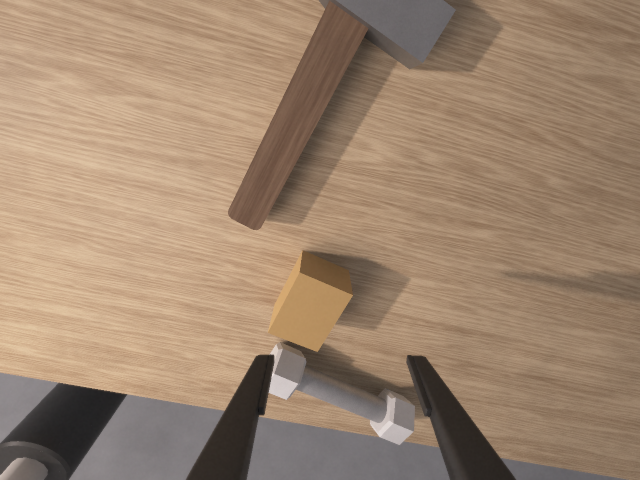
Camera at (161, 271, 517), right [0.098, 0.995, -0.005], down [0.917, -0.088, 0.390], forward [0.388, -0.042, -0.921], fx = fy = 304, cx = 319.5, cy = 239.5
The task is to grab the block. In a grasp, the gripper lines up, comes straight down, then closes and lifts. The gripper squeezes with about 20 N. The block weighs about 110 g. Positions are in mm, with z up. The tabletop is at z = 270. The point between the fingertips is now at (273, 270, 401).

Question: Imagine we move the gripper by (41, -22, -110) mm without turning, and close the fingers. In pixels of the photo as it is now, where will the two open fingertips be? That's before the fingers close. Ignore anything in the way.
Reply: (275, 302) and (349, 302)

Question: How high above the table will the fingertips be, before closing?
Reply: 22 mm

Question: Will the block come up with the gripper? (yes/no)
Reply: yes
